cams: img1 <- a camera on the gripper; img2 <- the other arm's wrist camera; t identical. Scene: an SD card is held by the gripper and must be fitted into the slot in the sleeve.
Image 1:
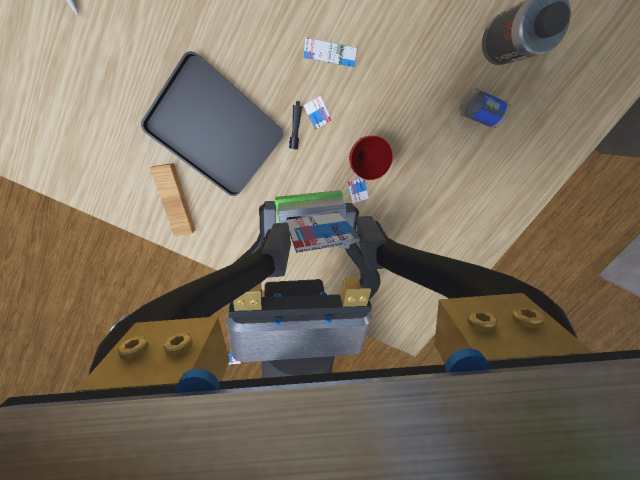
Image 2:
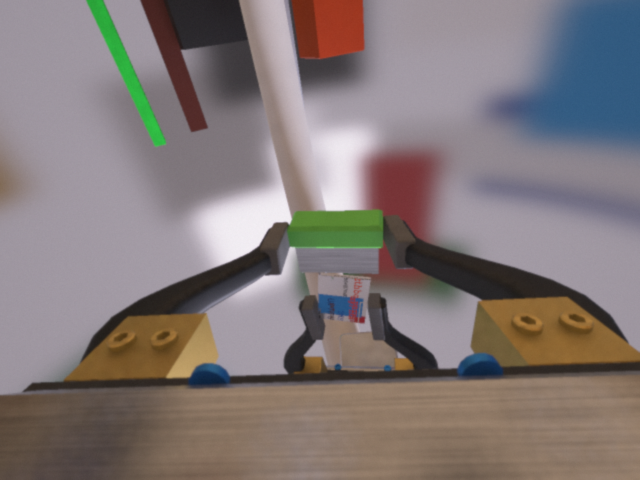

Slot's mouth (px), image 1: [313, 217]
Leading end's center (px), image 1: [312, 218]
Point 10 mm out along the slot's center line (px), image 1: [315, 224]
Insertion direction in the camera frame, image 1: [-0.12, -0.38, 0.92]
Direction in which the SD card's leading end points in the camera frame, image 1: [-0.23, -0.36, 0.90]
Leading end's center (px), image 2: [344, 276]
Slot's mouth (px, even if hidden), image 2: [339, 264]
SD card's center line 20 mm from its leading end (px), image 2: [342, 304]
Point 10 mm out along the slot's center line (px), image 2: [341, 281]
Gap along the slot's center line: 9.4 mm
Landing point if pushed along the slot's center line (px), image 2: [342, 260]
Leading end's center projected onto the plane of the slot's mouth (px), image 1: [310, 212]
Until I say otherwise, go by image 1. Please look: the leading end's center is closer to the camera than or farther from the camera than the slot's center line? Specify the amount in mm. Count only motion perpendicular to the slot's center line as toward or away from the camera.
3.0 mm closer
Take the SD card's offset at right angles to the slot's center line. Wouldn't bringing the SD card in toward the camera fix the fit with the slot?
No
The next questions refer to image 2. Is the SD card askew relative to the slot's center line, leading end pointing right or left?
Right
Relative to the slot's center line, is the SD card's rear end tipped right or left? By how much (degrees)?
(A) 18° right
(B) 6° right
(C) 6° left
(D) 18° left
C
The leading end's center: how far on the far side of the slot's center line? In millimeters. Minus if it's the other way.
2.7
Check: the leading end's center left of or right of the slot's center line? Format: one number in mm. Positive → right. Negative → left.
1.4
